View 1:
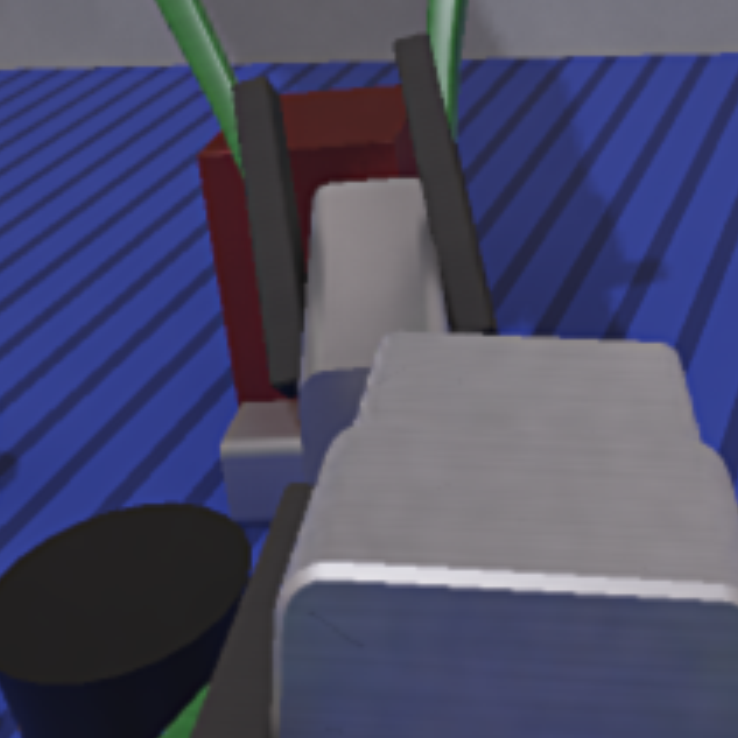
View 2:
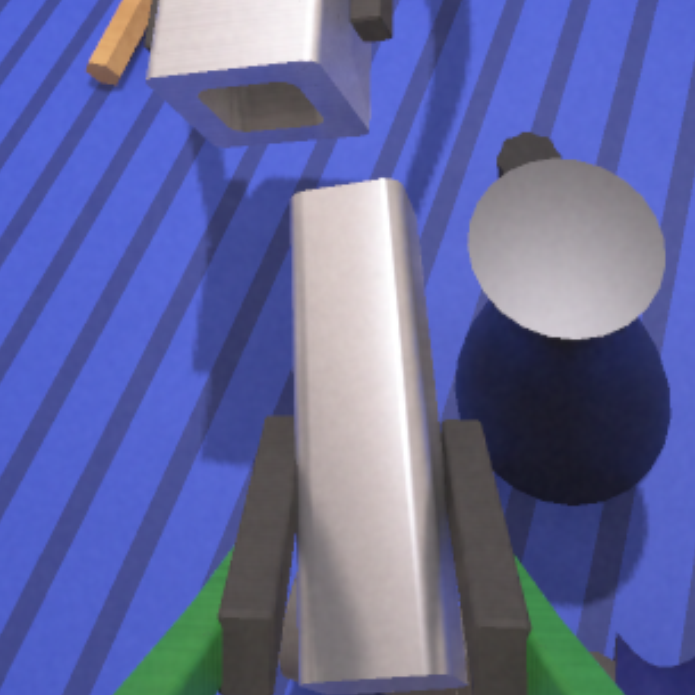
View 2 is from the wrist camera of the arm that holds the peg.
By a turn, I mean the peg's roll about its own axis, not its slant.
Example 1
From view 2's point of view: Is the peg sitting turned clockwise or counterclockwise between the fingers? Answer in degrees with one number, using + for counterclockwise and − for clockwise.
12

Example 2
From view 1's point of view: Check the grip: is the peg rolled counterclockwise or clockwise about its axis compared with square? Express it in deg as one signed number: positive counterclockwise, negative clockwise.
-12

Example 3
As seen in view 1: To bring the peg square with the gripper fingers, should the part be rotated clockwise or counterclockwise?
Counterclockwise

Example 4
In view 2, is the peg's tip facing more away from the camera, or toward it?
Away

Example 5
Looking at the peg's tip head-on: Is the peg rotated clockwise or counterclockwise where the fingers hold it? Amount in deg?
Clockwise, 12°
